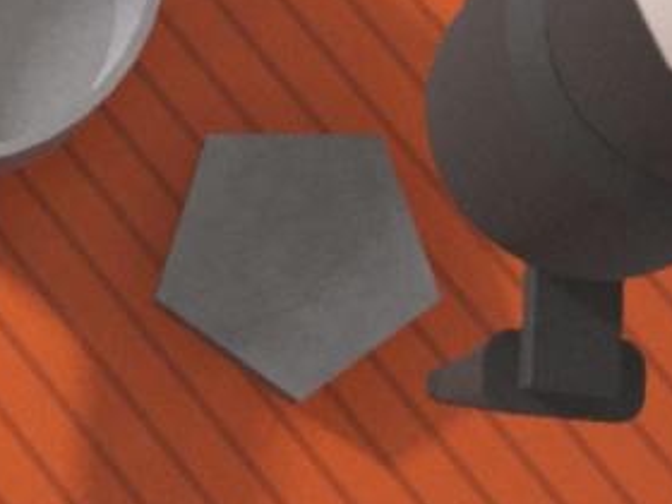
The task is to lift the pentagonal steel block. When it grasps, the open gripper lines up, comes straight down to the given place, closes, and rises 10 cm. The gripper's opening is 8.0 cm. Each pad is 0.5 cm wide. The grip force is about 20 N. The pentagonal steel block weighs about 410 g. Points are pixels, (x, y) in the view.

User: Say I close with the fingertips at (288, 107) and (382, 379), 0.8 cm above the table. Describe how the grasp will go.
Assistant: It's held firmly, and lifts cleanly.
